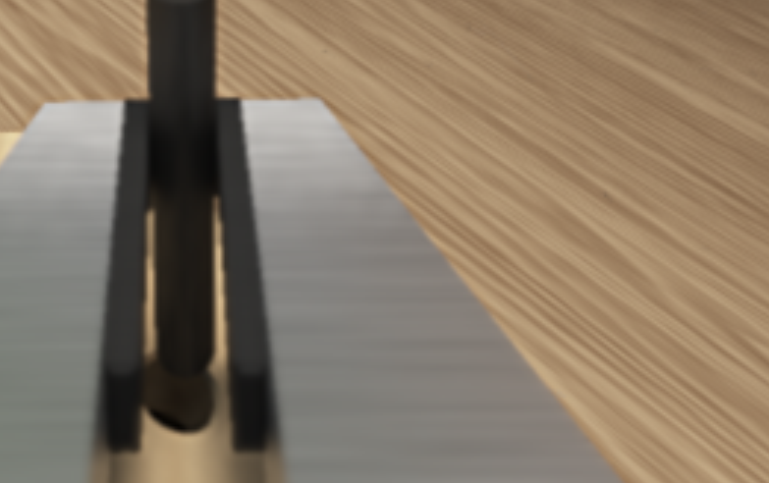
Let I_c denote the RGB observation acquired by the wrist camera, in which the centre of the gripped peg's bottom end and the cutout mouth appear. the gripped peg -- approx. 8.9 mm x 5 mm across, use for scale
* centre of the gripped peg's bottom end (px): [185, 343]
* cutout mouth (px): [178, 389]
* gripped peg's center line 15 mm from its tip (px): [183, 179]
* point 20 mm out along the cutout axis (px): [246, 172]
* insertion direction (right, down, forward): [-0.24, 0.89, 0.39]
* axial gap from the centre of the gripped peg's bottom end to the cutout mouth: 2.9 mm
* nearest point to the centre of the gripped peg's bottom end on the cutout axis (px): [187, 360]
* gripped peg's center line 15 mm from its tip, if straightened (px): [235, 182]
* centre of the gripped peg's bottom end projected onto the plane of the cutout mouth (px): [176, 372]

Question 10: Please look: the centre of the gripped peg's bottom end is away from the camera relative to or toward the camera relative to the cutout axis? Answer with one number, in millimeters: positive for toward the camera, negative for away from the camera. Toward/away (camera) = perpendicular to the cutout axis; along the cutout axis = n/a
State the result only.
-2.2

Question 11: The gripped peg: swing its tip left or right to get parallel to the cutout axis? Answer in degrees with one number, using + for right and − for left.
-14.7

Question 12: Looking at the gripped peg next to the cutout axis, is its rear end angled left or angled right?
left

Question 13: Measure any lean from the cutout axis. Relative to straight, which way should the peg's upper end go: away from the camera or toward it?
Its upper end should go away from the camera.

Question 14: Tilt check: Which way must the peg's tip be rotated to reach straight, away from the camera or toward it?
The tip must be rotated 4.4° toward the camera.

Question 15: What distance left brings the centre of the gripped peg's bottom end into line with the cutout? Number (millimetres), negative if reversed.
-0.5
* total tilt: 15.3 deg
